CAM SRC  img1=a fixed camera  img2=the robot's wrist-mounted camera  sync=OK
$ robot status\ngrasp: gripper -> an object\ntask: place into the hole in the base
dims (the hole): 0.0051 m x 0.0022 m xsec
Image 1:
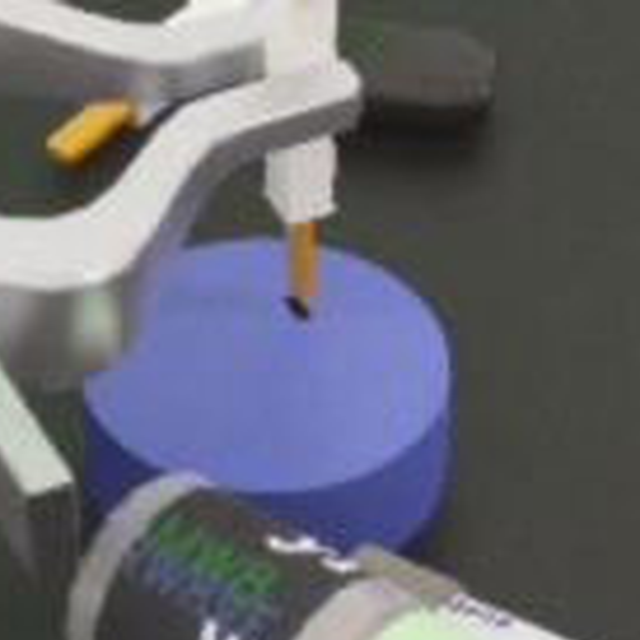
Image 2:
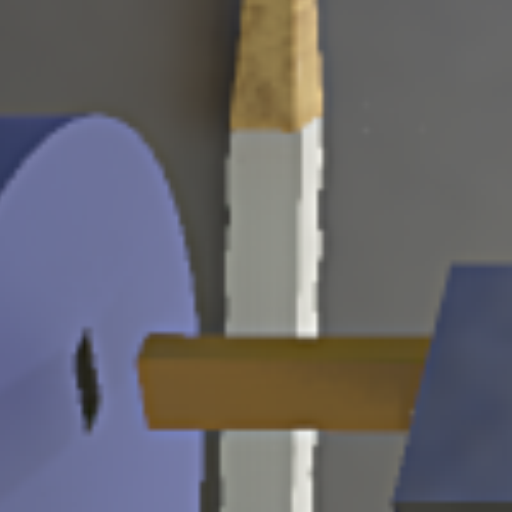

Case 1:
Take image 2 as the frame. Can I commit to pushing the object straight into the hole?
Yes. It's lined up and straight, so slide it straight in.

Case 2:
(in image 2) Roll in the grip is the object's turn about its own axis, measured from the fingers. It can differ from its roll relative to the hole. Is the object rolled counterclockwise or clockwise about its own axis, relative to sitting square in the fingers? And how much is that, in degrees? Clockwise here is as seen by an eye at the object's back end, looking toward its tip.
0 degrees
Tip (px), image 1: (298,290)
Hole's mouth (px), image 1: (298,307)
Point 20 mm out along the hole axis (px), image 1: (299,193)
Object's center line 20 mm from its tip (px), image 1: (299,175)
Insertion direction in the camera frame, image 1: [-0.06, 0.59, 0.81]
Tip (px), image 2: (146,382)
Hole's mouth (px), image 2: (87,381)
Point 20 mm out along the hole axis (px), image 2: (480,384)
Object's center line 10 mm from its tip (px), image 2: (342,383)
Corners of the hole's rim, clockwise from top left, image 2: (87,328), (100,403), (87,435), (73,359)
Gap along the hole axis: 3 mm
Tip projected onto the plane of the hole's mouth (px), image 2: (87,381)
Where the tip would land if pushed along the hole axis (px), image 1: (298,307)
